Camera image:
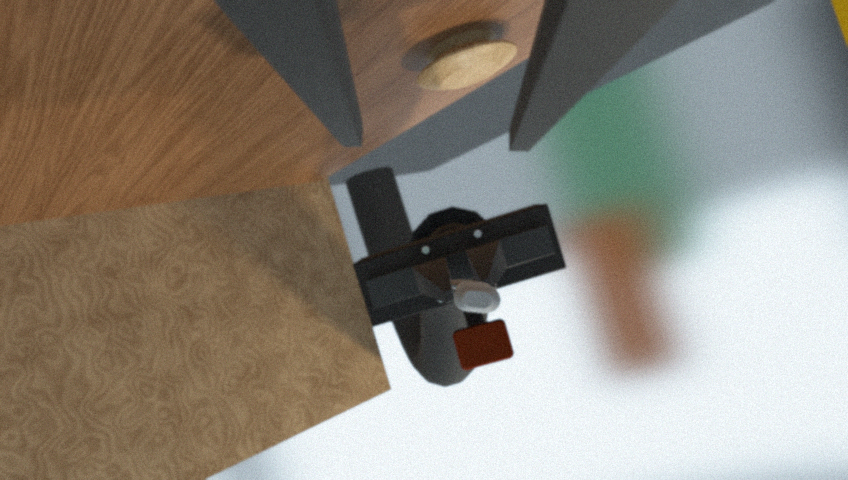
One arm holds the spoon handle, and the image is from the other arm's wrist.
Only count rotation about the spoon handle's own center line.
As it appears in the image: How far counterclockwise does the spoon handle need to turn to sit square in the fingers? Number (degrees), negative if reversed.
23
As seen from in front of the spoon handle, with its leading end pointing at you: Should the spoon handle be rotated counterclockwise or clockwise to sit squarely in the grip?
counterclockwise
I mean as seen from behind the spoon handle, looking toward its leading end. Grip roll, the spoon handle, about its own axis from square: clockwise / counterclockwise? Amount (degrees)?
counterclockwise, 23 degrees
